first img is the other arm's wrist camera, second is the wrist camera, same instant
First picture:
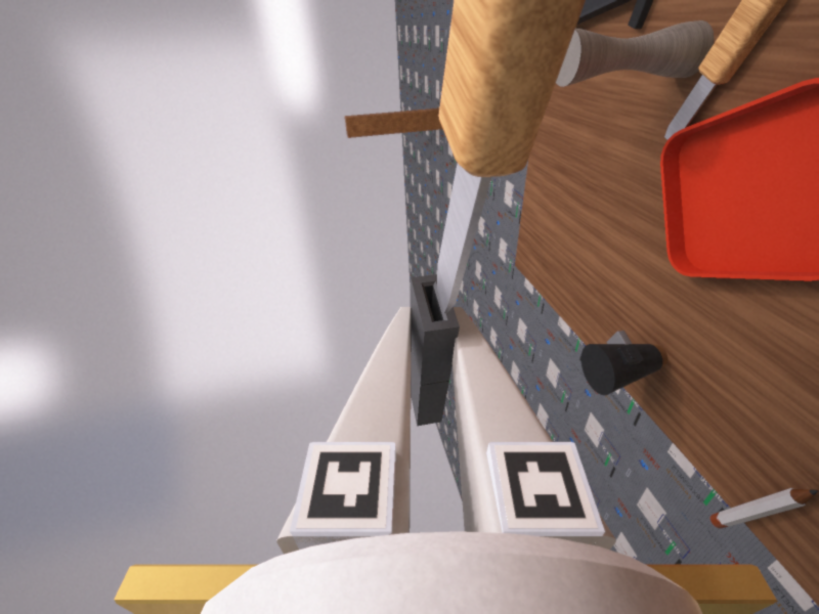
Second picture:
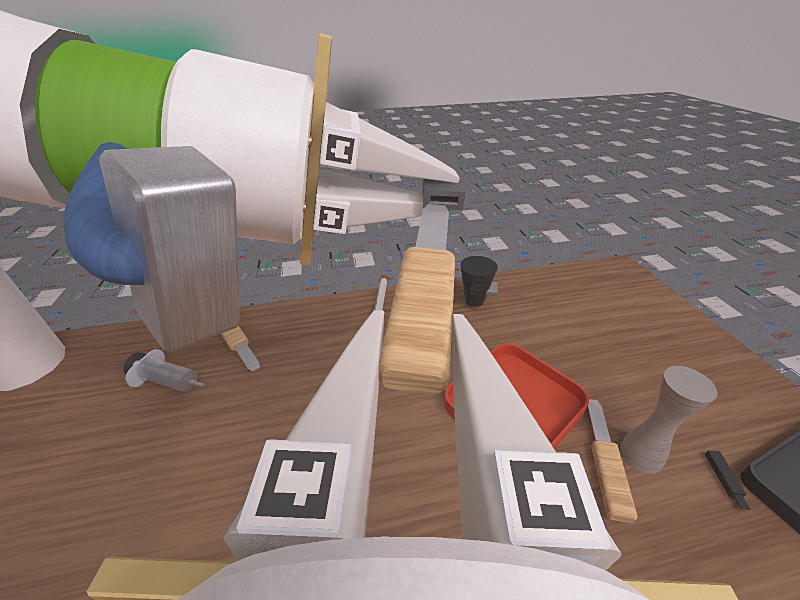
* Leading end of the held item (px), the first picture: (442, 300)
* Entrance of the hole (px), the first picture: (433, 300)
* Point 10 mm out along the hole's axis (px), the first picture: (436, 278)
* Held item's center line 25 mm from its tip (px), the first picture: (456, 240)
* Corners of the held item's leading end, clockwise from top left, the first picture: (437, 288), (440, 288), (447, 313), (444, 313)
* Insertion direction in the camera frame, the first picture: [-0.03, 0.66, 0.75]
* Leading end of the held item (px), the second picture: (436, 205)
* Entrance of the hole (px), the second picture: (443, 200)
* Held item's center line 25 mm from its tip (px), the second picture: (433, 229)
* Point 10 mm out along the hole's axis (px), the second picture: (444, 208)
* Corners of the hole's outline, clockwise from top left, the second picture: (430, 196), (457, 198), (456, 203), (430, 202)
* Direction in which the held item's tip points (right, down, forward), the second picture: [0.13, -0.63, 0.77]
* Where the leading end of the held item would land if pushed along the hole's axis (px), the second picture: (436, 202)
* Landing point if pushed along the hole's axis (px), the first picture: (441, 310)

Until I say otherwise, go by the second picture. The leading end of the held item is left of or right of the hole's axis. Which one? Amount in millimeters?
4.2 mm left

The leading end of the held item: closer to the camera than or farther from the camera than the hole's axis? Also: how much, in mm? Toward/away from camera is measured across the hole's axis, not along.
0.5 mm farther

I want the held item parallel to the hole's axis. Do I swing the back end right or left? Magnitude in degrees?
6 deg right

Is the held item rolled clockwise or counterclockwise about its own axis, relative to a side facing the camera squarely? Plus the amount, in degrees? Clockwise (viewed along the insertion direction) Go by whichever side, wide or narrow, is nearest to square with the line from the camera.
2 deg counterclockwise

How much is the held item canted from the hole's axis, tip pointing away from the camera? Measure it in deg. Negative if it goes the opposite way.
-1

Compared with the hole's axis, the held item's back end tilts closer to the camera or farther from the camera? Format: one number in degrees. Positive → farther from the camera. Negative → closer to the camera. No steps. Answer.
1
